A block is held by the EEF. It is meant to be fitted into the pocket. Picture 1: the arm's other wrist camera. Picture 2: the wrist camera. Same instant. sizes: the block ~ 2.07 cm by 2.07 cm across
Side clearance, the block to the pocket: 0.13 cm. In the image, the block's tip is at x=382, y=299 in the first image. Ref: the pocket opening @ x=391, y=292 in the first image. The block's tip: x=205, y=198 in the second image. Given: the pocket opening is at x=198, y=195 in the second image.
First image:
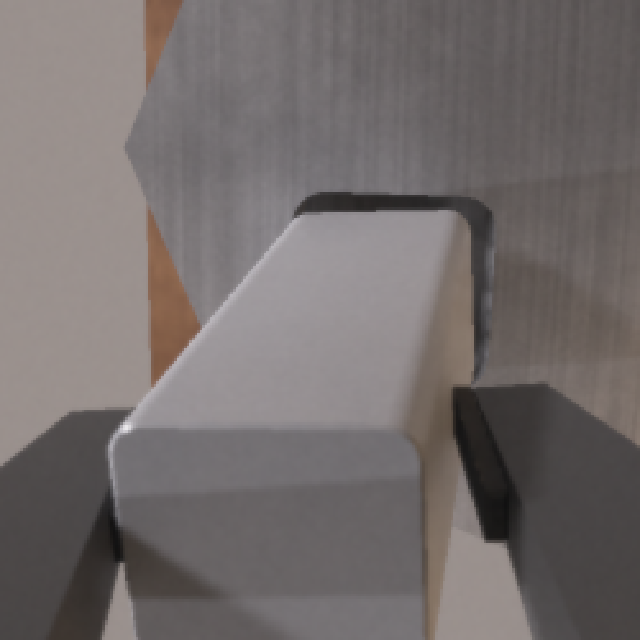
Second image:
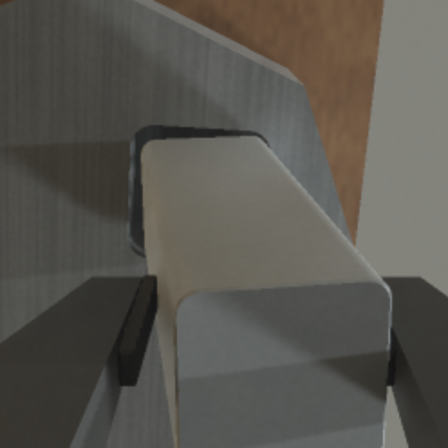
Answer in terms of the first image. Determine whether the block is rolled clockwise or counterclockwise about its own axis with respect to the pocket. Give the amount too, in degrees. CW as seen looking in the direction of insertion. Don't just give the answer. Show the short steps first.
Across its leading end, its midline runs from x=293, y=300 to x=472, y=298
Matched to the pocket, that would run from x=293, y=294 to x=472, y=305
So it's rolled about 4° counterclockwise
So: counterclockwise, 4°
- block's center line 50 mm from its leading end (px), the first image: x=306, y=483
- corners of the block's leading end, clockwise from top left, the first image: x=287, y=213, x=469, y=209, x=474, y=384, x=299, y=384
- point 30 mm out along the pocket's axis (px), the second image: x=202, y=256
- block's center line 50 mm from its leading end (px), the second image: x=258, y=325
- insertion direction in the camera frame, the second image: [-0.08, -0.29, 0.95]
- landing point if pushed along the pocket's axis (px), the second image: x=204, y=194
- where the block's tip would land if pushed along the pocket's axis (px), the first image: x=382, y=294
